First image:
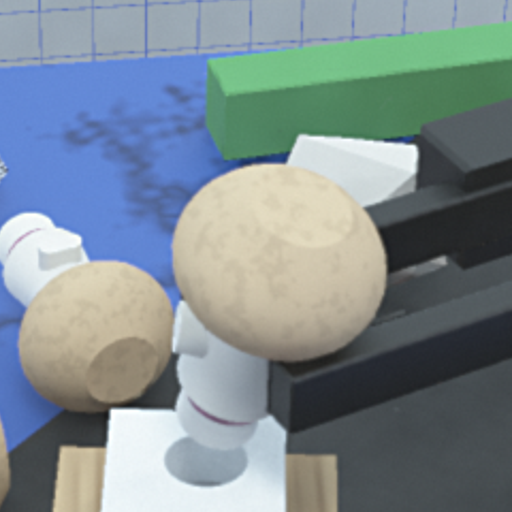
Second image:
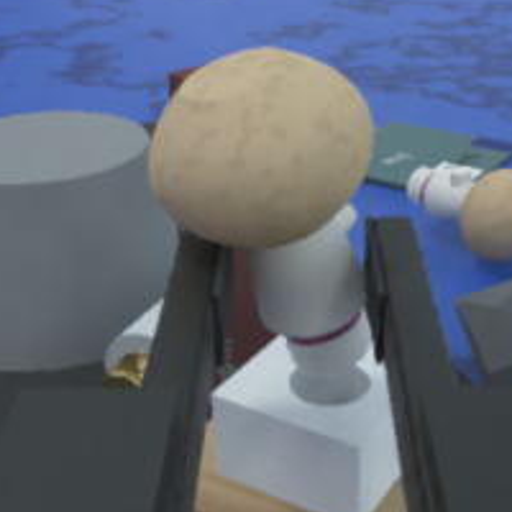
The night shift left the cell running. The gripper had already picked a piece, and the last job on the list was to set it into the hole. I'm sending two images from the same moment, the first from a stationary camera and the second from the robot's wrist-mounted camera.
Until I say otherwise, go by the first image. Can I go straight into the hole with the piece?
Not yet. Swing the piece's back end 14 degrees left and 11 degrees farther from the camera, pivoting on its lower end. Shift the piece 0.002 m left and 0.001 m closer to the camera. Then push it straight in.
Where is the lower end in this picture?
(215, 418)
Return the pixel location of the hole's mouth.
(205, 460)
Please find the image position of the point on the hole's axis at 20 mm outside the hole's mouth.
(207, 369)
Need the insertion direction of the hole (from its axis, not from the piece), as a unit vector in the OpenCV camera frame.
[-0.03, 0.76, 0.64]
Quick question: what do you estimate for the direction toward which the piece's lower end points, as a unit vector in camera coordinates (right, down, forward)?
[-0.26, 0.60, 0.76]
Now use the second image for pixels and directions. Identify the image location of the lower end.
(332, 348)
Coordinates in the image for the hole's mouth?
(329, 381)
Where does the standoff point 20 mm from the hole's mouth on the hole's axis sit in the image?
(330, 284)
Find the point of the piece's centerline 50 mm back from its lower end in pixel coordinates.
(241, 94)
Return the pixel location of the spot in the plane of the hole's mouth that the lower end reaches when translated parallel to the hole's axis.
(331, 388)
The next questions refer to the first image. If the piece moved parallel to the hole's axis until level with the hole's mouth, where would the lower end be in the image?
(214, 455)
